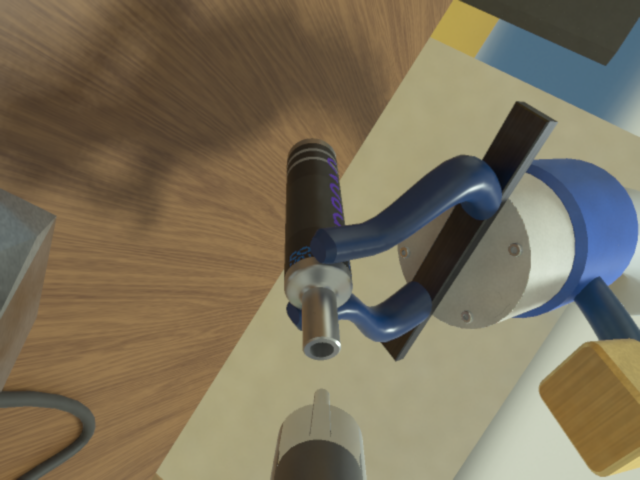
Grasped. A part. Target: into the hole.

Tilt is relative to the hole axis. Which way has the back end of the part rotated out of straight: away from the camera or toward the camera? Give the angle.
Toward the camera, 28.1°

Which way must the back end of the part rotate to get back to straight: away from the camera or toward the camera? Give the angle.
Away from the camera, 28.1°

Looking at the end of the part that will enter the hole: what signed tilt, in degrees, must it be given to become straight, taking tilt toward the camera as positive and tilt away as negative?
28.1°

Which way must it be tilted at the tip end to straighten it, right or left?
left

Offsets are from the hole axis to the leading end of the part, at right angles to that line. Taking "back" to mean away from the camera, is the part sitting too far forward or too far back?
too far back

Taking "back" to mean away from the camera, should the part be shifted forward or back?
forward

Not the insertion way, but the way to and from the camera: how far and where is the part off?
14.1 mm too far from the camera
